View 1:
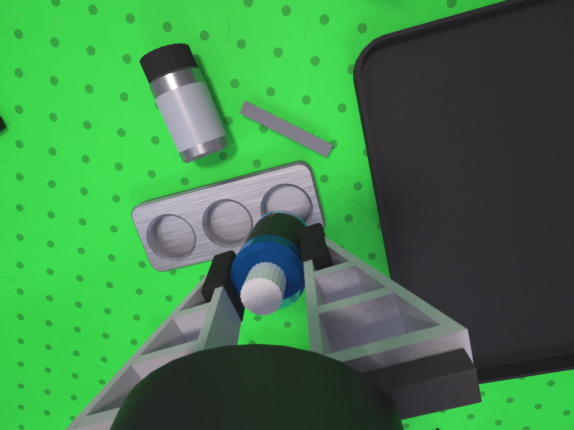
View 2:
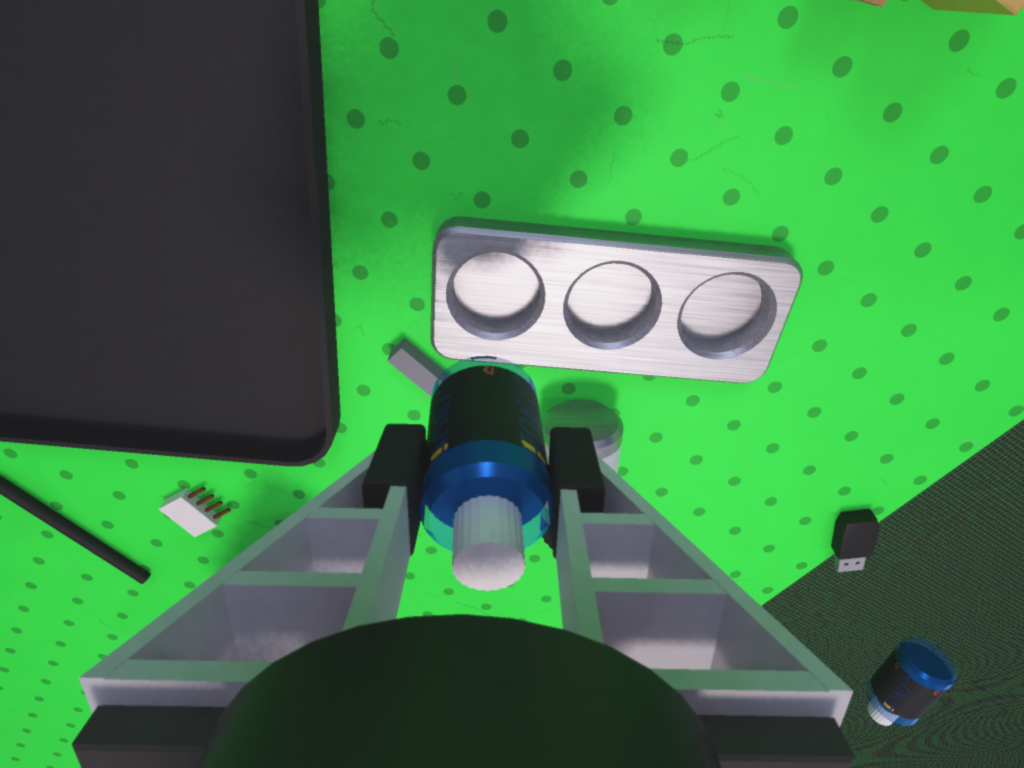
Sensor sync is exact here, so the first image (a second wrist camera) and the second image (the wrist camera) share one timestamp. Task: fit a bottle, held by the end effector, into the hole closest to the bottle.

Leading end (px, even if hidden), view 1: [282, 236]
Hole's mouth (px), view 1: [286, 209]
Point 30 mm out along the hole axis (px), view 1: [283, 223]
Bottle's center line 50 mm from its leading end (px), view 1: [264, 287]
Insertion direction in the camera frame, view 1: [0.05, -0.27, 0.96]
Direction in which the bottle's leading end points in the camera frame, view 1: [0.11, -0.29, 0.95]
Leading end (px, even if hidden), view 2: [484, 396]
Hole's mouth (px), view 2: [495, 296]
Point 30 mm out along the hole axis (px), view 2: [493, 340]
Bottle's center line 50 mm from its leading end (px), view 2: [488, 541]
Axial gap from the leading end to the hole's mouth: 57.9 mm
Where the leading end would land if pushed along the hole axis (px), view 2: [491, 300]
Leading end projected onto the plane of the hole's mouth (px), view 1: [288, 206]
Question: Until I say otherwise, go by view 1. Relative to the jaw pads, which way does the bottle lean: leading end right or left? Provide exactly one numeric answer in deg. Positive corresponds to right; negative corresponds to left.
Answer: 3
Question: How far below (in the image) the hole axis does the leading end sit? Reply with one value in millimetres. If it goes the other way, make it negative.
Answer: -1.9
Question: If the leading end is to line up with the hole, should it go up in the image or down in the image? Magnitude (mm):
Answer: Down, 1.9 mm
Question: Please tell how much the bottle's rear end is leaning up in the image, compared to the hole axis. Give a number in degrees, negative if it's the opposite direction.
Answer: -1
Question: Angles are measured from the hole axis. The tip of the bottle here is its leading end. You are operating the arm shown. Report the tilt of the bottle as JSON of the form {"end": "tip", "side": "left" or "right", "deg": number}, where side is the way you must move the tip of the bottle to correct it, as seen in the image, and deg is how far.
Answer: {"end": "tip", "side": "left", "deg": 3}
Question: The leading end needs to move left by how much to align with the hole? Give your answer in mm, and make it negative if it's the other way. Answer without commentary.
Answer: 1.0
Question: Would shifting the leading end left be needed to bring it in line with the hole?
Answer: Yes
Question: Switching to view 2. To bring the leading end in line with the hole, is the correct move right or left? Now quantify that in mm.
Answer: Right, 1.4 mm
